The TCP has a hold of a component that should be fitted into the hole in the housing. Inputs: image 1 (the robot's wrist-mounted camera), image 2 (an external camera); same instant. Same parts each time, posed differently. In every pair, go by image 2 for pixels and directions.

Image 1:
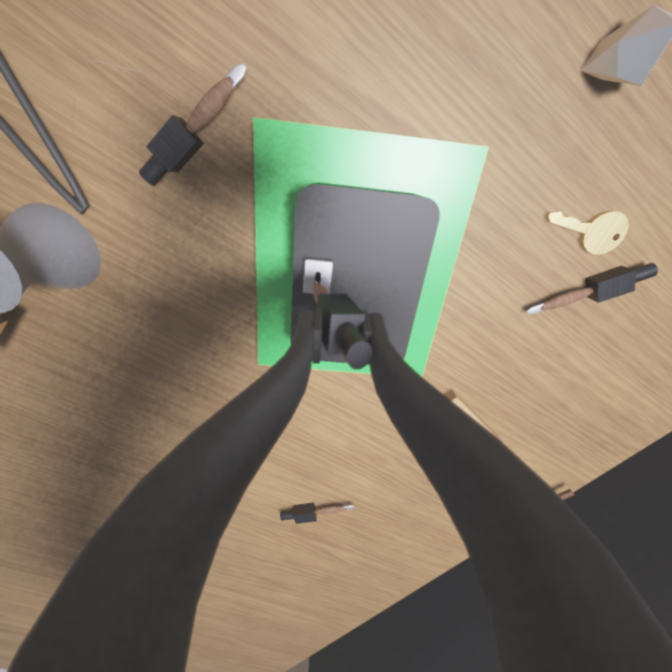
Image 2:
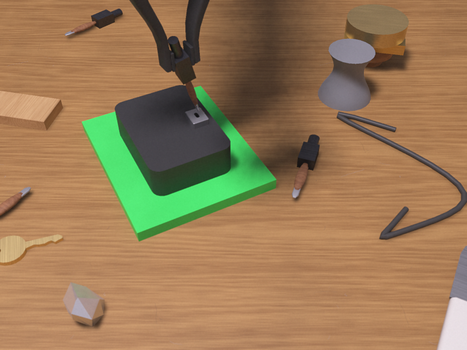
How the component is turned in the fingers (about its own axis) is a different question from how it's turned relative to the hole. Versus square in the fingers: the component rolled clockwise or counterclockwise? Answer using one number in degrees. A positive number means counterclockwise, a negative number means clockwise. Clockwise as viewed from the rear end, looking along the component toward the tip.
-3.0
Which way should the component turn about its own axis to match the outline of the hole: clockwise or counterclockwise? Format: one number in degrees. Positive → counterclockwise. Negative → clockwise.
-0.4
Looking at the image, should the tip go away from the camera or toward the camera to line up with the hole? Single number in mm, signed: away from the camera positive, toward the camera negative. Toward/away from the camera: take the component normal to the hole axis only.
-2.6
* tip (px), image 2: [198, 111]
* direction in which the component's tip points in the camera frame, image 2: [0.19, 0.57, 0.80]

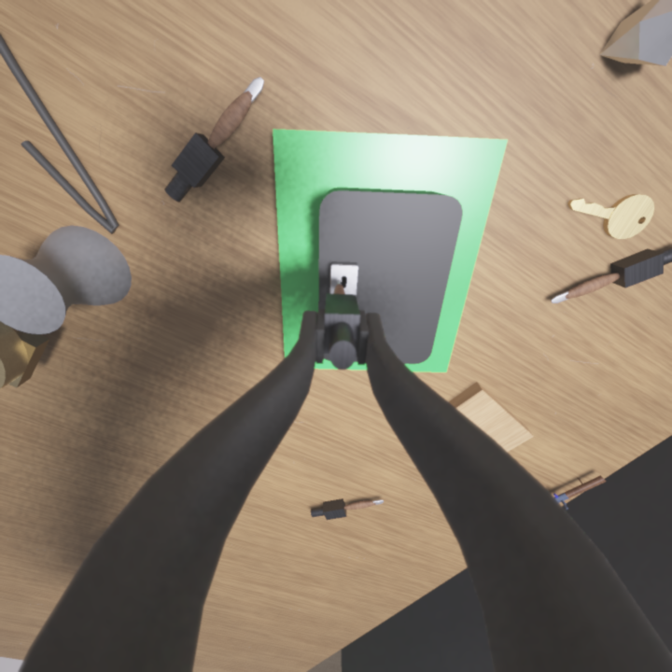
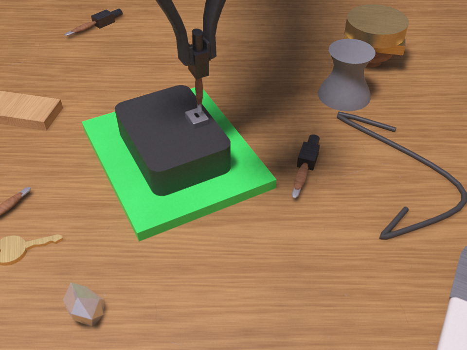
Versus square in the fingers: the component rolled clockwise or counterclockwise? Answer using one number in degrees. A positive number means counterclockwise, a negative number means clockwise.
0.0
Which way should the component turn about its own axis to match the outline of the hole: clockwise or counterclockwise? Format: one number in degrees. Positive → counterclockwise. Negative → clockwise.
0.0
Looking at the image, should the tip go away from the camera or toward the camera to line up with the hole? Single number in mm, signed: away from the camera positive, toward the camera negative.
-1.1
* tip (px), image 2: [199, 112]
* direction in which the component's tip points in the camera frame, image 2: [-0.02, 0.66, 0.75]

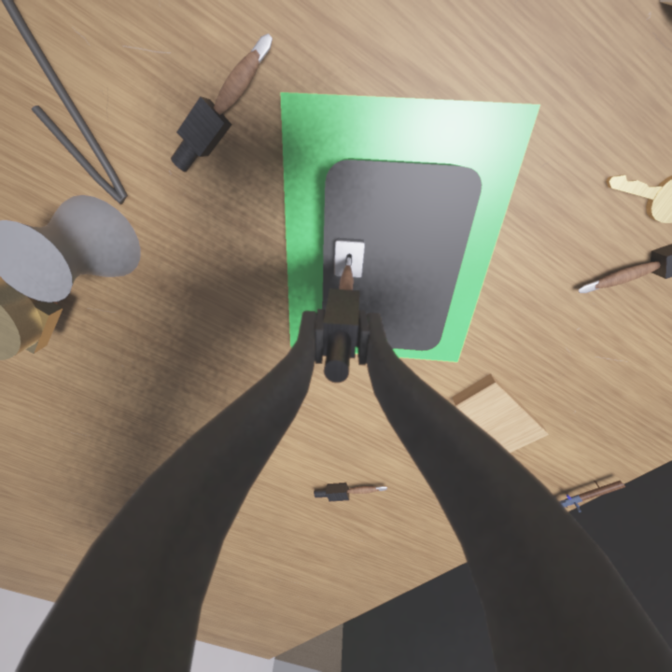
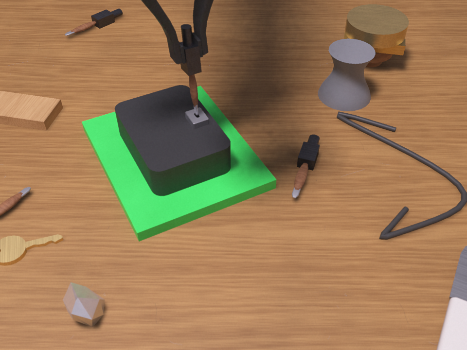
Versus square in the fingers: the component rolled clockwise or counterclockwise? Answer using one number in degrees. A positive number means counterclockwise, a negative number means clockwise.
0.5
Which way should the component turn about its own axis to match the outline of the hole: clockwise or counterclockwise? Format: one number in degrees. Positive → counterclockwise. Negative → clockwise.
-0.5
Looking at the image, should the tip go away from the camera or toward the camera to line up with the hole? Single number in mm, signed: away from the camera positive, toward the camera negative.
0.1
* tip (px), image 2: [196, 114]
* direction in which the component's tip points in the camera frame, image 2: [0.06, 0.78, 0.63]

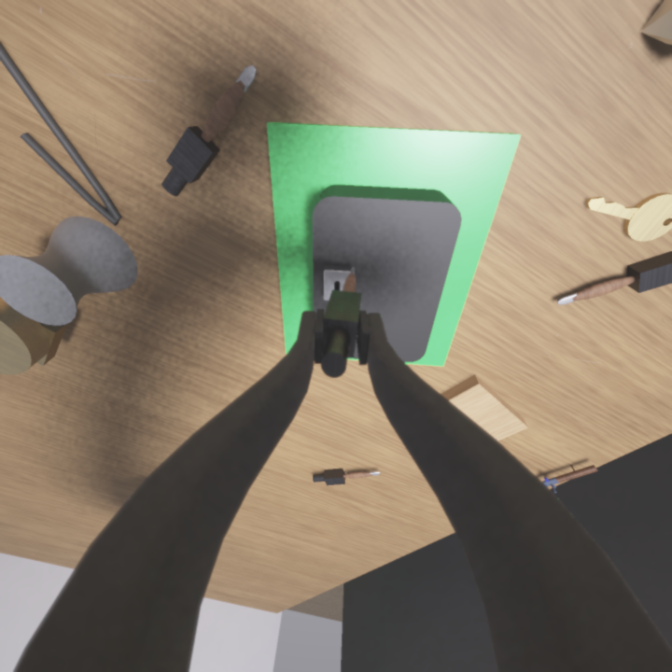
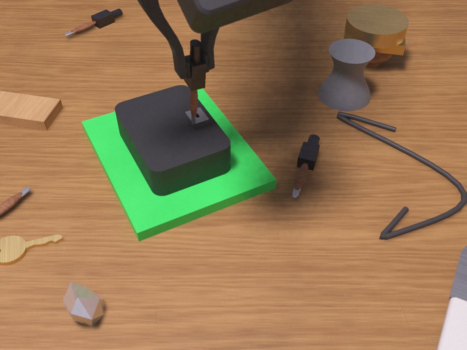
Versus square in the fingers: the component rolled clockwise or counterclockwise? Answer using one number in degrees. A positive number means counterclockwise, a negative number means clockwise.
-1.2
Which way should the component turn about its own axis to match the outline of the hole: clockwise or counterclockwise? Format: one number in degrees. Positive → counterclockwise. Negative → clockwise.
1.1
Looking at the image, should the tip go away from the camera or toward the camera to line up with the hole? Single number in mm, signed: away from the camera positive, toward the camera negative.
11.4
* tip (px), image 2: [193, 124]
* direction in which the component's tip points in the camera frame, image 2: [-0.08, 0.68, 0.73]
